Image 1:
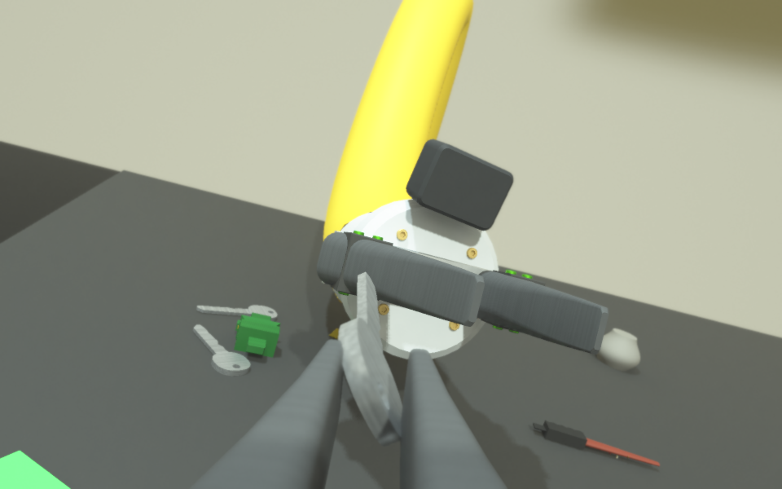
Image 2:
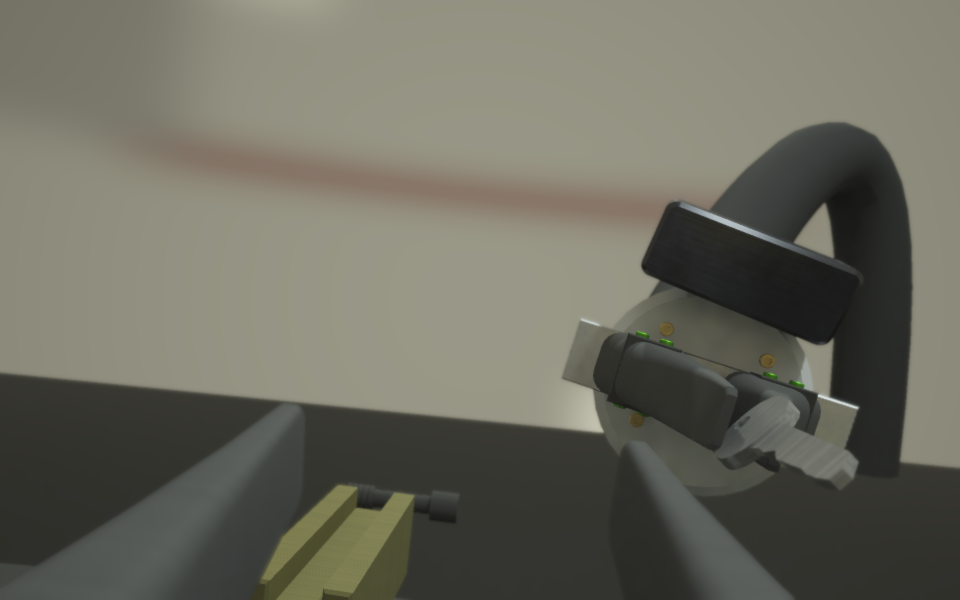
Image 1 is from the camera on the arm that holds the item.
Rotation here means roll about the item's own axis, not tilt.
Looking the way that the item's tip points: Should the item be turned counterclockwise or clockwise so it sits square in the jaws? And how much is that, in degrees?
29 deg clockwise
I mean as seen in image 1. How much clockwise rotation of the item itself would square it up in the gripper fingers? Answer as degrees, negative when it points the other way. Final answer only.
+29
